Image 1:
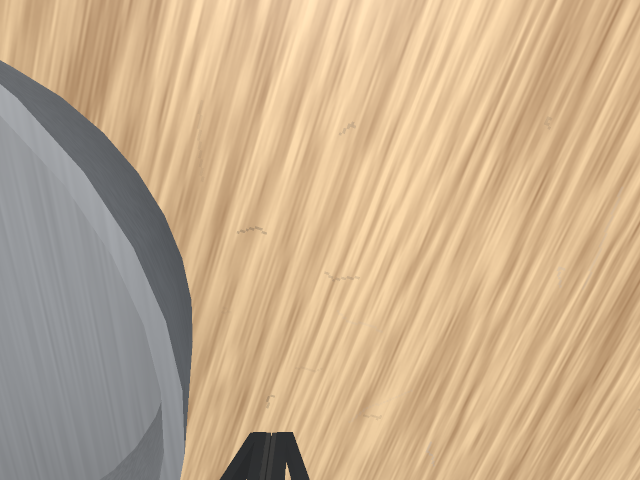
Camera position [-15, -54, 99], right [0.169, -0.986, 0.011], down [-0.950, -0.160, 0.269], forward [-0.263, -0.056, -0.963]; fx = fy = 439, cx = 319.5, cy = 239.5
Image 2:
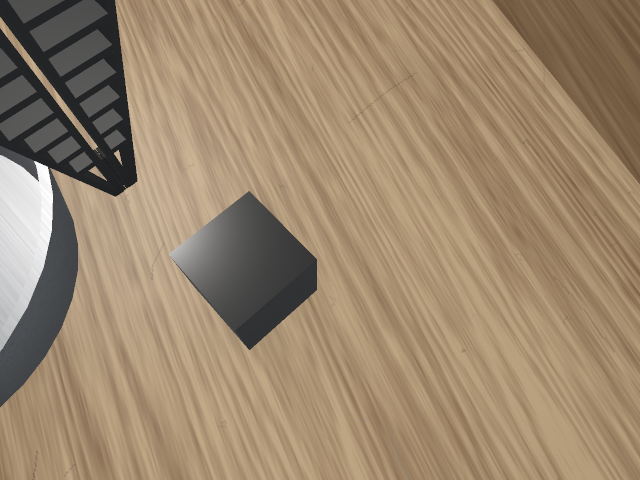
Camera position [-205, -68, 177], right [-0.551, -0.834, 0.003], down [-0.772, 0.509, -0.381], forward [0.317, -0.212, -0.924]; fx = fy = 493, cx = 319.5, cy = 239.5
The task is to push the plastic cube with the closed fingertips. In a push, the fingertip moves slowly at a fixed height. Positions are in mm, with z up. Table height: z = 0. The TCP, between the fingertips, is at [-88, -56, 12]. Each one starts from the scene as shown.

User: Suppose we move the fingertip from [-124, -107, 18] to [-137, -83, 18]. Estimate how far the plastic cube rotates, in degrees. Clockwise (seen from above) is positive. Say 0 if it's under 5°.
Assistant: -19

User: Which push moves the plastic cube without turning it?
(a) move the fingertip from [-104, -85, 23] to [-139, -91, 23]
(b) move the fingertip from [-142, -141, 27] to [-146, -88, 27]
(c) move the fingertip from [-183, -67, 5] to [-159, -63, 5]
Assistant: (b)

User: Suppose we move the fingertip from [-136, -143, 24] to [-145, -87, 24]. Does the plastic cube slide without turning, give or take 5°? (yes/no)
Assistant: yes

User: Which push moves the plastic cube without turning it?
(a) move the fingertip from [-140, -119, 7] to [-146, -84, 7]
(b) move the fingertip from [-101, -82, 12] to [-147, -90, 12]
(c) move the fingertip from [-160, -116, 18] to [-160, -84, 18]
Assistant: (a)

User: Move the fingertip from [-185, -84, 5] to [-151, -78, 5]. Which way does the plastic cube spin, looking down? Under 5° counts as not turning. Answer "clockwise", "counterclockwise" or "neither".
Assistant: neither

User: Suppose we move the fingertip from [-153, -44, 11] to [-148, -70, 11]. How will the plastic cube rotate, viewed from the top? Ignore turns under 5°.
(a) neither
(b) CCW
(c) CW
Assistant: a

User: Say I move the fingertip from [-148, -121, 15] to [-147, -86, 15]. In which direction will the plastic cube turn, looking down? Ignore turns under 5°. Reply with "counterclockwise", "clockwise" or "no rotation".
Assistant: no rotation

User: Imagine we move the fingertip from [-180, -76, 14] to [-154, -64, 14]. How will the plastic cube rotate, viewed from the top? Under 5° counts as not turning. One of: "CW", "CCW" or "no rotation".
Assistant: CW
